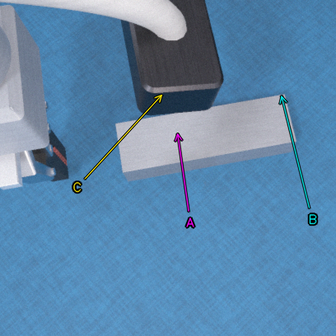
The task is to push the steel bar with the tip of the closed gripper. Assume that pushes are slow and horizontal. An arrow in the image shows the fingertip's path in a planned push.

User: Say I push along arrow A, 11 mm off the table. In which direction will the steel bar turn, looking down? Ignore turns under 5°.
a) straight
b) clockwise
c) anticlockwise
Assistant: b
